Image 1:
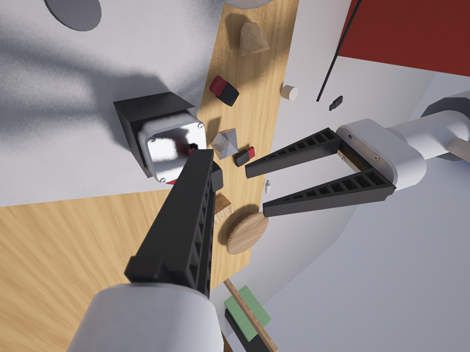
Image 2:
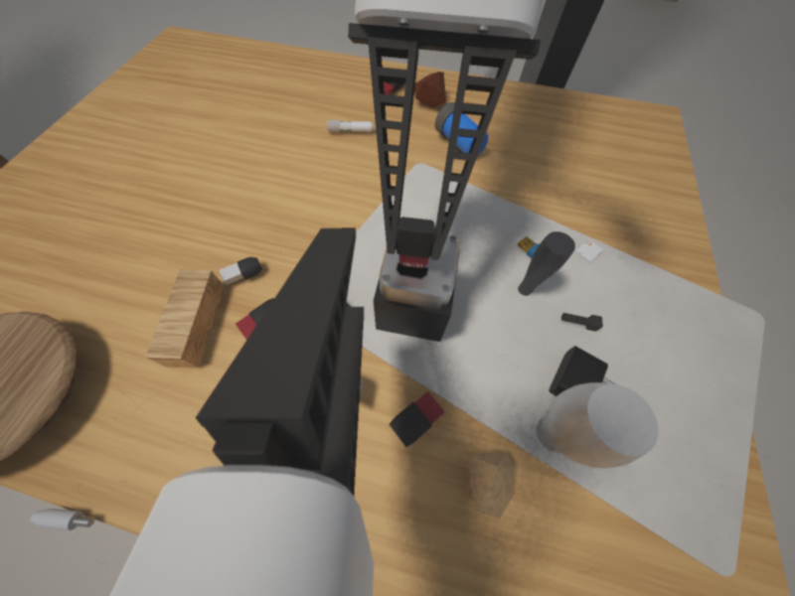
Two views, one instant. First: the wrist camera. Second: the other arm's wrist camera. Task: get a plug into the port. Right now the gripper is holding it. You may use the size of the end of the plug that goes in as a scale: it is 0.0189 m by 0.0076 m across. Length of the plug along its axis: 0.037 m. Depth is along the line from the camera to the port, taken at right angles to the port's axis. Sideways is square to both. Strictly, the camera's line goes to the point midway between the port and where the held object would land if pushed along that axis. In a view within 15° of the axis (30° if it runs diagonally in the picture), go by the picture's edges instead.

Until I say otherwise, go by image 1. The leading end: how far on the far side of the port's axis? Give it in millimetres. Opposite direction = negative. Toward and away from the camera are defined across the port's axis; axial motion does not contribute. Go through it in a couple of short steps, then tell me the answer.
Image 1: leading end at (194, 157), port at (194, 153)
Image 2: leading end at (413, 261), port at (411, 271)
Let g be the gap along the axis, d the offset away from image 1's camera, and s the offset downward in image 1
s ≈ 2.7 mm
In image 1 it looks 2.5 mm out along the axis: 0.63 g + 0.78 d - 0.01 s = 2.5
In image 2 it looks 6.0 mm out along the axis: 0.53 g - 0.4 d + 0.75 s = 6.0
Solving: g = 6.2 mm, d = -1.8 mm
Final answer: -1.8
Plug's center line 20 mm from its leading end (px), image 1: (206, 169)
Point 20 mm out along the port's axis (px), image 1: (205, 164)
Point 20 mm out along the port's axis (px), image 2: (413, 253)
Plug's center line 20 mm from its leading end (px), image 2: (414, 243)
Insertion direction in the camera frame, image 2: [-0.01, 0.47, 0.88]
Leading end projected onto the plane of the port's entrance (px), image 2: (412, 267)
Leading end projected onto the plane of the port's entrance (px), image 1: (190, 154)

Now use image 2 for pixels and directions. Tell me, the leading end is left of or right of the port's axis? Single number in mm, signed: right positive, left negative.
+0.4

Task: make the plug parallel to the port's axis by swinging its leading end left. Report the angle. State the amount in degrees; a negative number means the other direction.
+1

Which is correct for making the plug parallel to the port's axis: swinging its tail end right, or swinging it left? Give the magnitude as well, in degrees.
Right, 1°
